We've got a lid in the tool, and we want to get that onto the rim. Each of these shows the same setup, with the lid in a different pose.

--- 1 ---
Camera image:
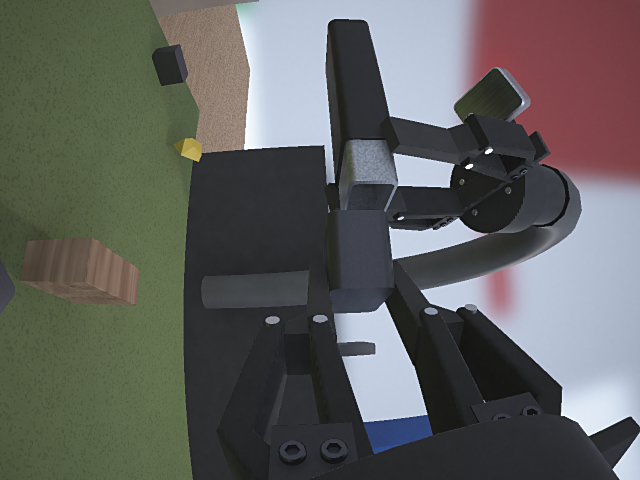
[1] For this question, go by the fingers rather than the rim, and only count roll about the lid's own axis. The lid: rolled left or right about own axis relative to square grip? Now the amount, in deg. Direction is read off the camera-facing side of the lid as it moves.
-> 0°
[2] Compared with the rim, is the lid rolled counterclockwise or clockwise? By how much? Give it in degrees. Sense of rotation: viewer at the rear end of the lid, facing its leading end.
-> 0°
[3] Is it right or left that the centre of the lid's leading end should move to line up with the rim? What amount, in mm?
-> 9 mm right
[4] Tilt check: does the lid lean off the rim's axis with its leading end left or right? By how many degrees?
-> 1° right
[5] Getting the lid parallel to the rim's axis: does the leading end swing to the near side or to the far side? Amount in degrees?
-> 2° to the near side
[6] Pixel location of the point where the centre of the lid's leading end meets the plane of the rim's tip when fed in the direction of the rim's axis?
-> x=349, y=205

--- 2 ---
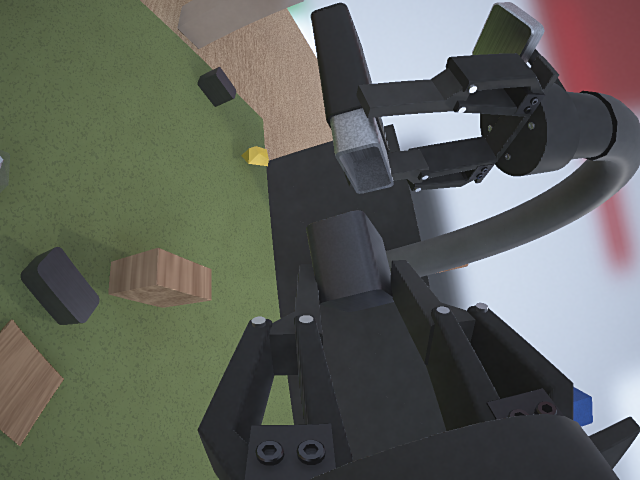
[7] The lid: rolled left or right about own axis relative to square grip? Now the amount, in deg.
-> 22° left
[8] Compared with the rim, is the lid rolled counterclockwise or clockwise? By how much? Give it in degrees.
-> 1° counterclockwise
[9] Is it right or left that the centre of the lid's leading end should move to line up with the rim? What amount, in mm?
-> 14 mm right
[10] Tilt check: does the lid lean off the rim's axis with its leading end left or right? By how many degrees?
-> 4° left
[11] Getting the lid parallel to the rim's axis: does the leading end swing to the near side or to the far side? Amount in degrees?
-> 1° to the far side
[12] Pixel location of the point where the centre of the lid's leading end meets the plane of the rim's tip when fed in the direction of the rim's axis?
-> x=339, y=171

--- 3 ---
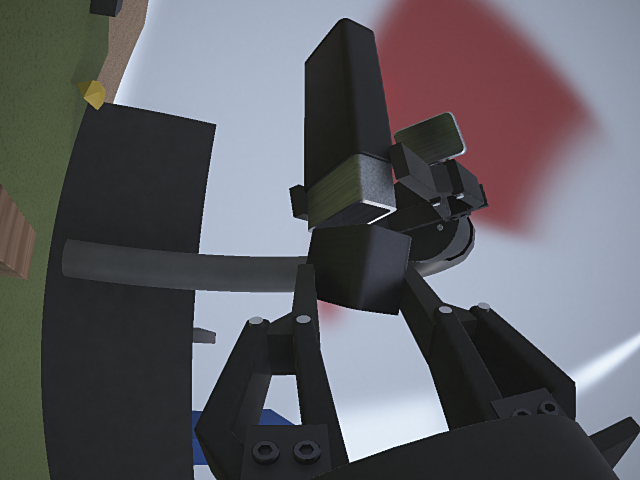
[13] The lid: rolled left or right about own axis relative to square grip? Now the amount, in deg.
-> 26° right
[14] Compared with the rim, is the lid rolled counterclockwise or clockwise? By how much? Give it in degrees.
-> 1° counterclockwise
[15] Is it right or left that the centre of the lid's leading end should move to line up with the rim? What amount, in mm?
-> 4 mm left
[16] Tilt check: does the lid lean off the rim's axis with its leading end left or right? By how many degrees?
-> 13° right
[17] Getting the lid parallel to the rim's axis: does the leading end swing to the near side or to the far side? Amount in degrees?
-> 9° to the far side
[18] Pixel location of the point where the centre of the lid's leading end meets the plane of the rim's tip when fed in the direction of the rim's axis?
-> x=357, y=216

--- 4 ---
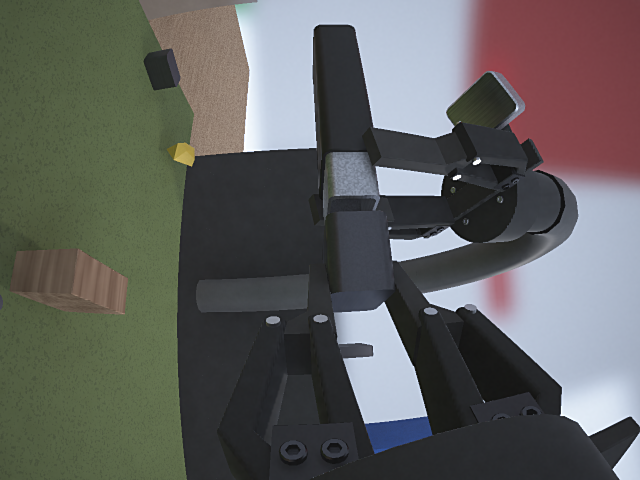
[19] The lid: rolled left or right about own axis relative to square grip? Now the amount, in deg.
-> 0°
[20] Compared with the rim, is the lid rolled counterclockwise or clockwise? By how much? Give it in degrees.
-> 0°
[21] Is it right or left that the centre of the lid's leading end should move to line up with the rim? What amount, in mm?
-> 0 mm
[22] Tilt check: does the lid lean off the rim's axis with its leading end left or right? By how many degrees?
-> 0°
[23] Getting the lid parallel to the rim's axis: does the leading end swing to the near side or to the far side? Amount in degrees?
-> 0°
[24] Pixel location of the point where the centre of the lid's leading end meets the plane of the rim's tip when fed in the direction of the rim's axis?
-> x=349, y=218

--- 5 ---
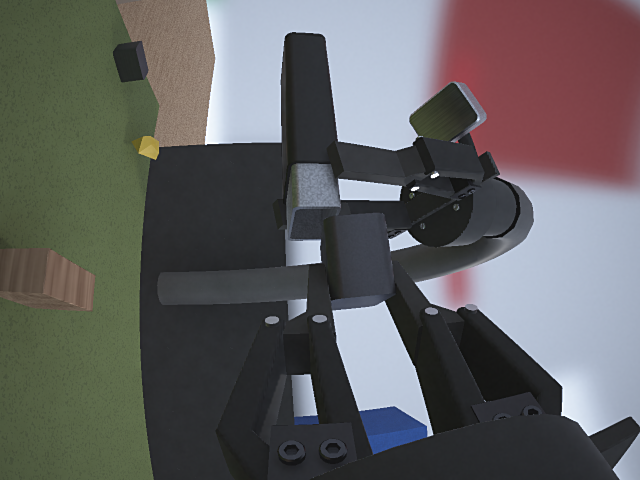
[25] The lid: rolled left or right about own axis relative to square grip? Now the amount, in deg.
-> 0°
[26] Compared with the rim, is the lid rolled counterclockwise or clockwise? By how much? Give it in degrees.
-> 7° counterclockwise
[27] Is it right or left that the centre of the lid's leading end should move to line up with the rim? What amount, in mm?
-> 18 mm left
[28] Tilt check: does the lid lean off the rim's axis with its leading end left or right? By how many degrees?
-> 1° left
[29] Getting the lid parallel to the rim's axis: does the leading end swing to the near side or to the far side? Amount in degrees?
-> 2° to the far side
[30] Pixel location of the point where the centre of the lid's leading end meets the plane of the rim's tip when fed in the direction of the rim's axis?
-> x=346, y=213

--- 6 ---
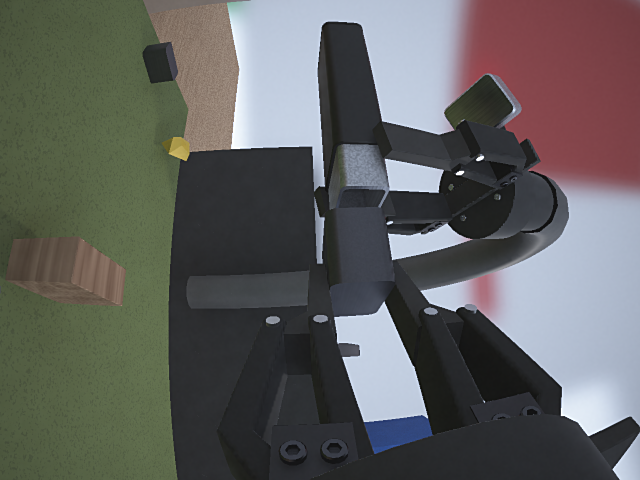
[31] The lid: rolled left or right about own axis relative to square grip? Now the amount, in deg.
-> 0°
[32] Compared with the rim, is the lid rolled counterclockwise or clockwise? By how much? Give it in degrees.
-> 3° counterclockwise
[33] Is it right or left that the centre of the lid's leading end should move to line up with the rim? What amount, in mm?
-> 5 mm right
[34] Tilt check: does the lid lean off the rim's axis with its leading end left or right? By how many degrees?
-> 1° left
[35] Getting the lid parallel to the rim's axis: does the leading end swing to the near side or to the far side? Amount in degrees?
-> 6° to the near side
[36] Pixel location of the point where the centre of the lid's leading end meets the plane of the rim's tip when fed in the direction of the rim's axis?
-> x=347, y=210

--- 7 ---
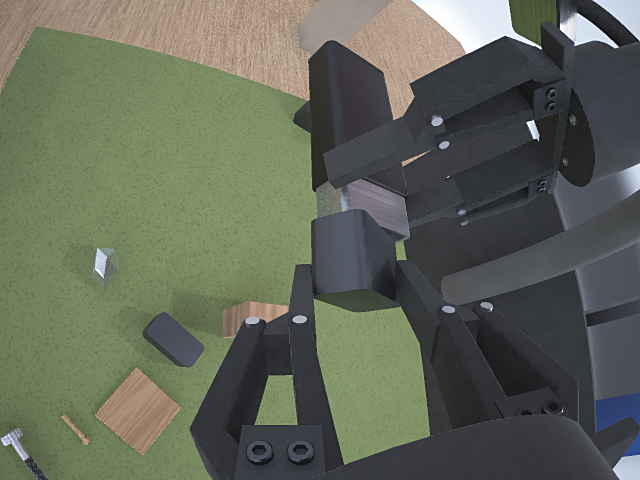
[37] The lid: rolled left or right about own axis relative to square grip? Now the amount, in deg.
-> 30° left
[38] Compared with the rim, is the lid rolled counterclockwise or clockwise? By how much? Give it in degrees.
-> 24° clockwise
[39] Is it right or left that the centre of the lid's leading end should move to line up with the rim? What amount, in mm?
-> 5 mm right
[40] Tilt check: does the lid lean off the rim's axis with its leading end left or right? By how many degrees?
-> 1° right
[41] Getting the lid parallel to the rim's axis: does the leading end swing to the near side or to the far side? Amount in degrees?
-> 1° to the near side
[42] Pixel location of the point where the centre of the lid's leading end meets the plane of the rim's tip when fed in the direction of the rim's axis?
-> x=356, y=230

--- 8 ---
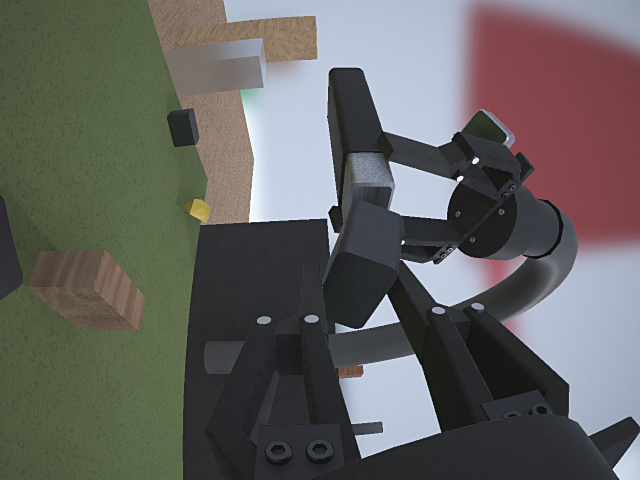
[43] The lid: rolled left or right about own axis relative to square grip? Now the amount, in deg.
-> 13° right
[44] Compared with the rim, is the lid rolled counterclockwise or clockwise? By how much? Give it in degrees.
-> 12° clockwise
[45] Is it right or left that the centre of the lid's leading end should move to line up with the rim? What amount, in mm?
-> 5 mm right
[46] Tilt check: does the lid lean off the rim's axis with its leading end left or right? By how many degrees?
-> 15° right
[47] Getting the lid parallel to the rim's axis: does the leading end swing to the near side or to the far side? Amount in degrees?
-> 13° to the near side
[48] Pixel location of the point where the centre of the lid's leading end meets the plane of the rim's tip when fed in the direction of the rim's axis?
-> x=358, y=213
